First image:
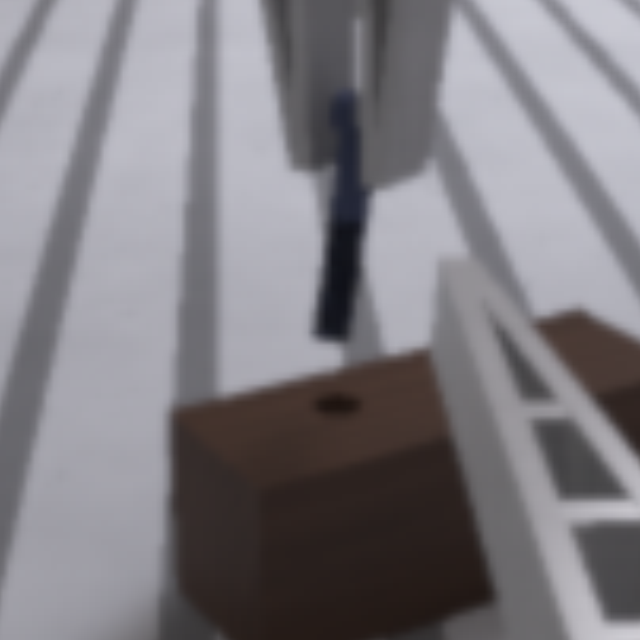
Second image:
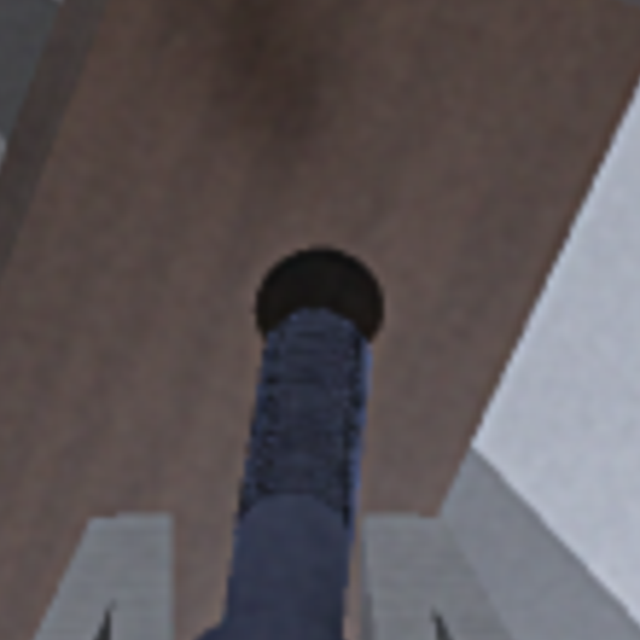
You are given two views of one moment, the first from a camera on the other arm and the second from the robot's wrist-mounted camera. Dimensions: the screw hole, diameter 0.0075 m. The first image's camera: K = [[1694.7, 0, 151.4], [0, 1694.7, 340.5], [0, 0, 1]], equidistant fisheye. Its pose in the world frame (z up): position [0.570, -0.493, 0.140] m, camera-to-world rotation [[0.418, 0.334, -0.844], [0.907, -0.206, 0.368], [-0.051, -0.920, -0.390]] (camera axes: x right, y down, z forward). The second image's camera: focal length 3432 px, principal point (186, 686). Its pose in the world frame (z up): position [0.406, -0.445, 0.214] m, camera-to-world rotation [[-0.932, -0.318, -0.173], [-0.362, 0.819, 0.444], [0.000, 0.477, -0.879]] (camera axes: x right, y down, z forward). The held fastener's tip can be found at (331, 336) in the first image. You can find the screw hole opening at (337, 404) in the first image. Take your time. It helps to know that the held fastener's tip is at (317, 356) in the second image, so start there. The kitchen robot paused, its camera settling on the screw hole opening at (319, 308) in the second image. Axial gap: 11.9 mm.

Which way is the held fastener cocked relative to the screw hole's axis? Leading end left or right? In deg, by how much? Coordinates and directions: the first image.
left, 9°
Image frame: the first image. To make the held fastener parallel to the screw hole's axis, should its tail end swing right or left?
left
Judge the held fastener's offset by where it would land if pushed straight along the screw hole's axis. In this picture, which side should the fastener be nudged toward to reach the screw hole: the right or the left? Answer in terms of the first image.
It should be nudged toward the right.
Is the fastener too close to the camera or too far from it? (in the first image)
Too close
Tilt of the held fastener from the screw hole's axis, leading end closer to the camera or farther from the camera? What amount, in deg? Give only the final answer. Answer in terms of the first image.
closer, 2°
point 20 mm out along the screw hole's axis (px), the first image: (336, 279)
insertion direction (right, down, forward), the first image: [0.05, 0.92, 0.39]
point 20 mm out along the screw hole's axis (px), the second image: (332, 455)
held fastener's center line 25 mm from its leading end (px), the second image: (283, 617)
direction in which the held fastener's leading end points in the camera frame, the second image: [0.10, -0.58, 0.81]
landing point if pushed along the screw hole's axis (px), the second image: (310, 274)
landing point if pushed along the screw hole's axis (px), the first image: (331, 410)
